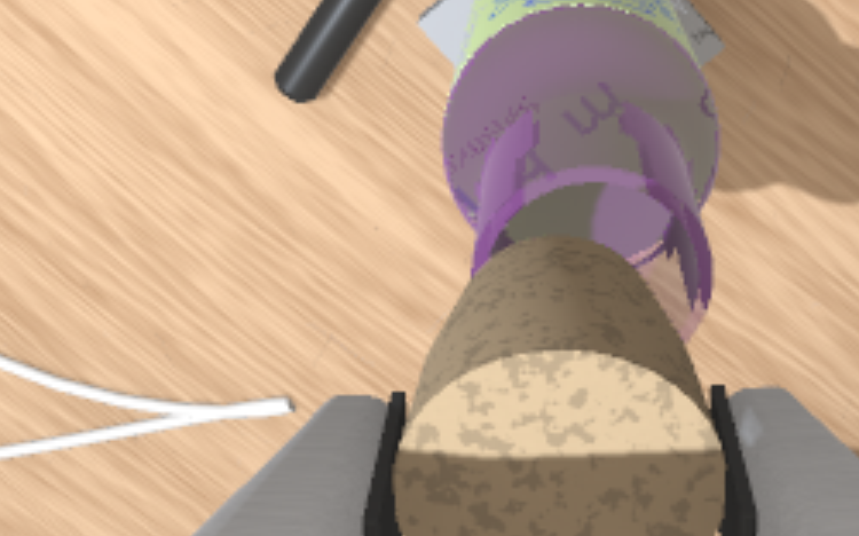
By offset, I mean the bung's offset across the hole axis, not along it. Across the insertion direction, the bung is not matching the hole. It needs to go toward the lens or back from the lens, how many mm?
Back from the lens, 8.1 mm.
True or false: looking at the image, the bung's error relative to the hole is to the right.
False
